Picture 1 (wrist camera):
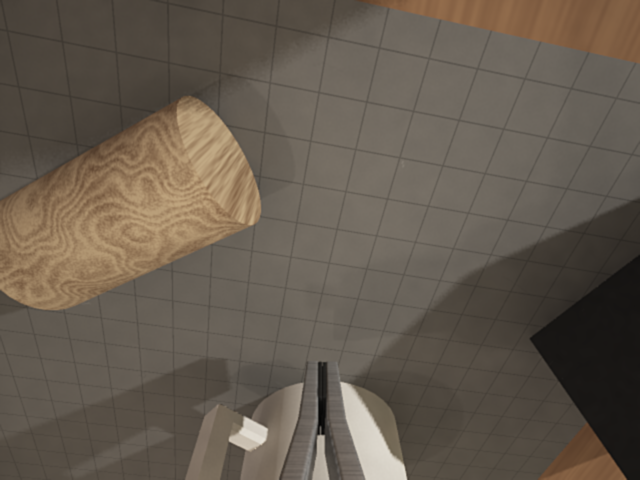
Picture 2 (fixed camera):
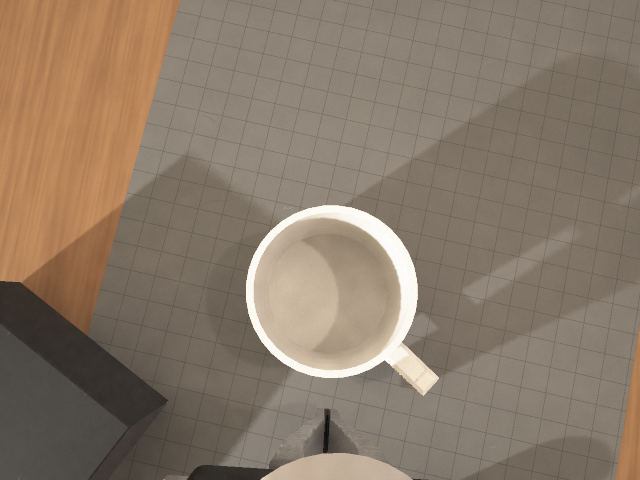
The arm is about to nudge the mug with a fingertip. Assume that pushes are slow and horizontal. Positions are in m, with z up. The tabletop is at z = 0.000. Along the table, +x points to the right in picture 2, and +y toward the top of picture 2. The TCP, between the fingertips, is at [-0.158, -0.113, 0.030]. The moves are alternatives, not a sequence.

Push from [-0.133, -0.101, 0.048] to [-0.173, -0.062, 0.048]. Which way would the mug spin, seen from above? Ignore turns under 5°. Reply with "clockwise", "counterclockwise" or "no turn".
clockwise

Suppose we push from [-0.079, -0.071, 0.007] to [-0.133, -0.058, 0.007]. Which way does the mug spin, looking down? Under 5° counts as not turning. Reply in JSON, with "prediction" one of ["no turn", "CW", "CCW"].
{"prediction": "CW"}

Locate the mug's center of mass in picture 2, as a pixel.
[336, 299]

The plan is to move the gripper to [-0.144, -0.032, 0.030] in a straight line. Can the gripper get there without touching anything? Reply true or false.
false

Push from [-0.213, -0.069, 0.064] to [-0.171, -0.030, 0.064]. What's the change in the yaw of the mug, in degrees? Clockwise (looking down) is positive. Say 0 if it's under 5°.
33

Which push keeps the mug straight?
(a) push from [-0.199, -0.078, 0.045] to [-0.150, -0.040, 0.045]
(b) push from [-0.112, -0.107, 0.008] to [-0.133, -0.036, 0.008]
(a)

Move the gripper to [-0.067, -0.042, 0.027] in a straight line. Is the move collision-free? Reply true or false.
false
